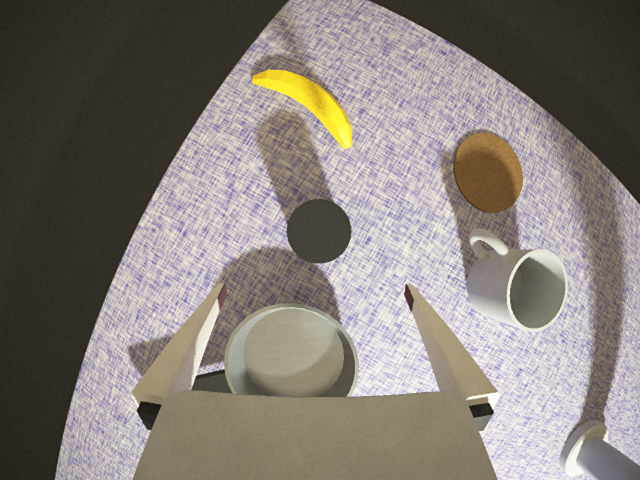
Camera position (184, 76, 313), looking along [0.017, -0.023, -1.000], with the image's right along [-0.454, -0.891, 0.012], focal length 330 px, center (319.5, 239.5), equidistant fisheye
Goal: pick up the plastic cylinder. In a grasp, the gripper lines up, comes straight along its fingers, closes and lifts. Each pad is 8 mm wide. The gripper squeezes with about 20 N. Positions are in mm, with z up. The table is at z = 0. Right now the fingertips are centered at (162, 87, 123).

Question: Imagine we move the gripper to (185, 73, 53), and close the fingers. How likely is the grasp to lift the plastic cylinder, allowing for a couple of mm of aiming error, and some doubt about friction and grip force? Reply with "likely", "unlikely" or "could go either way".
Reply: could go either way

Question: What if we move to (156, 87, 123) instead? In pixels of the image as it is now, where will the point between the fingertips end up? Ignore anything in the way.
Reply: (321, 300)

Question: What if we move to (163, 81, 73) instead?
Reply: (323, 277)
